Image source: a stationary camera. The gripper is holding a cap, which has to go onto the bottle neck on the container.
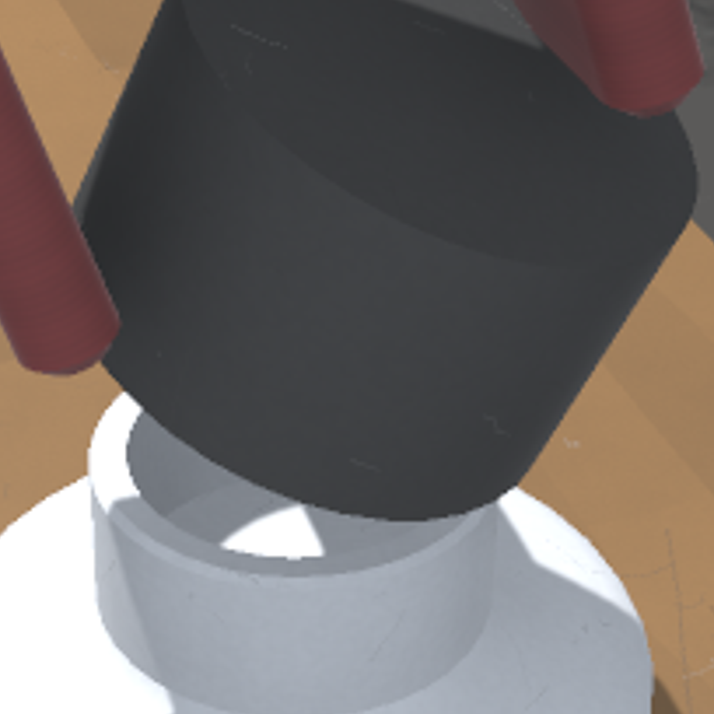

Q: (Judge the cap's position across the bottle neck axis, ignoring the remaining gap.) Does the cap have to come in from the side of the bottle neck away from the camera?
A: No
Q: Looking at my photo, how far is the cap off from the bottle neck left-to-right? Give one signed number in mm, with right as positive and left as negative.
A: +1 mm
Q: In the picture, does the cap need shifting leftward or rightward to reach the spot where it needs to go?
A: It needs shifting leftward.
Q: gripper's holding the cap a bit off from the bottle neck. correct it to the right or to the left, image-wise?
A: to the left
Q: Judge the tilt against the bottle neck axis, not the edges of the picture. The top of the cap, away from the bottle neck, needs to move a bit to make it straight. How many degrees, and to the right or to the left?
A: 22° to the left
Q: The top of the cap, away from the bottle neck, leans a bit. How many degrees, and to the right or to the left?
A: 22° to the right
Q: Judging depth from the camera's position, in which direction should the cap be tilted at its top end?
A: Away from the camera's position
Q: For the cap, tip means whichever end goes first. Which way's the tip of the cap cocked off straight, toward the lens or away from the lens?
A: Away
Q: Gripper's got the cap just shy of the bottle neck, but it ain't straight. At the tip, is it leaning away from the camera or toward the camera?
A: Away
